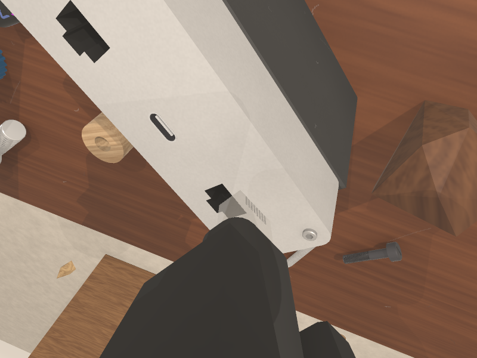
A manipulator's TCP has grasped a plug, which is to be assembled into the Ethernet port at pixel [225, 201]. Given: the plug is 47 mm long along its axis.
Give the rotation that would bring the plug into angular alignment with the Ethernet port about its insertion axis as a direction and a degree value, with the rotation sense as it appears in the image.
clockwise 5 deg

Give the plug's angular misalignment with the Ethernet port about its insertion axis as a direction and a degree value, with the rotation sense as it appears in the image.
anticlockwise 5 deg

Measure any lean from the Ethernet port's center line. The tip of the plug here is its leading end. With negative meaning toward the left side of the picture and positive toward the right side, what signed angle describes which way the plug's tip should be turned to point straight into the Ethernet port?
+12°

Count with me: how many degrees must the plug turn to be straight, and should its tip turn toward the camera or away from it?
19 degrees, toward the camera.

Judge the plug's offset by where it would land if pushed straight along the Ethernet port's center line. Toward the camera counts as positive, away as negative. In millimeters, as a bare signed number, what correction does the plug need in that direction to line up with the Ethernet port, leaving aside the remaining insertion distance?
-12.2

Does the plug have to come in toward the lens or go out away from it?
out

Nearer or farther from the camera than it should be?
nearer

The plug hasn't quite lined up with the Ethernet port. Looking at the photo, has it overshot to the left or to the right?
It has overshot to the right.

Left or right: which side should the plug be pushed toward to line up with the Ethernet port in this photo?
left
